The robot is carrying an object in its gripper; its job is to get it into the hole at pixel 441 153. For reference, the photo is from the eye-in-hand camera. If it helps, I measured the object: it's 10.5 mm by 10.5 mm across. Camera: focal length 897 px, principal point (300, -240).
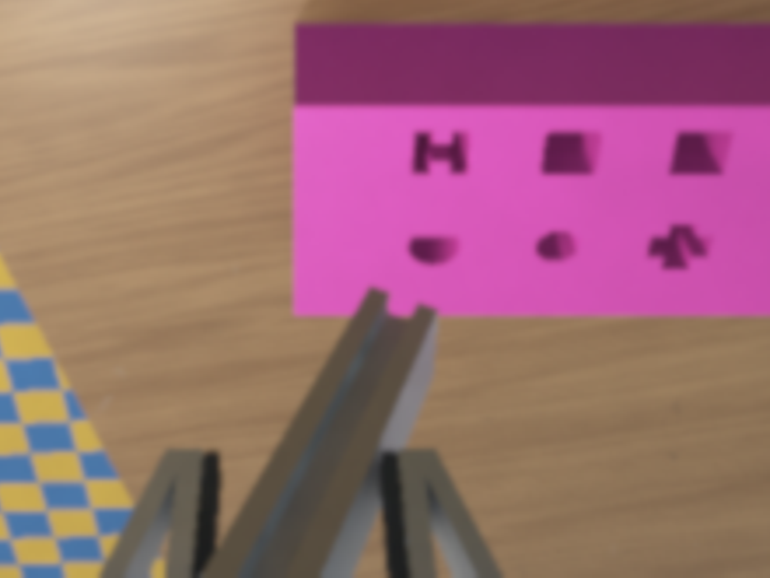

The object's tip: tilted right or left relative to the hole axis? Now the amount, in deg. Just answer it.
Right, 21°
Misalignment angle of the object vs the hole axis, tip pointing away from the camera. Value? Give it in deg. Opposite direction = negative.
23
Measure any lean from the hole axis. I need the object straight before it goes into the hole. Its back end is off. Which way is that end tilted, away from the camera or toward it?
Toward the camera.
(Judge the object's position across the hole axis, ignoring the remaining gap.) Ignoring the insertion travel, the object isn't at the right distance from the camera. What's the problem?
It's too close to the camera.
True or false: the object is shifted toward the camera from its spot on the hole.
True
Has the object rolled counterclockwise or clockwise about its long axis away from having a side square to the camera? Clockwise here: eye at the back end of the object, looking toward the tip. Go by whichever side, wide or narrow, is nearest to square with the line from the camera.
Counterclockwise
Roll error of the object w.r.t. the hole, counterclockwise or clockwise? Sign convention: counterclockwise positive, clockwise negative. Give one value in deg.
0
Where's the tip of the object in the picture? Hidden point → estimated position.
(401, 330)
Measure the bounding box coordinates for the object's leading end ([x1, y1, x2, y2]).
[365, 287, 438, 374]
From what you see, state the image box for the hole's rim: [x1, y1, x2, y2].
[412, 131, 471, 174]
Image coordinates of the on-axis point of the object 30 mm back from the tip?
(322, 493)
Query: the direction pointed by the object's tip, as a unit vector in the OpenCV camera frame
[0.41, -0.05, 0.91]
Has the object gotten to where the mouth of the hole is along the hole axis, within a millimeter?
No
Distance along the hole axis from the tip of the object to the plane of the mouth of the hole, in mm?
42 mm
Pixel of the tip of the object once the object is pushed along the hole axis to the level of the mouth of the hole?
(377, 115)
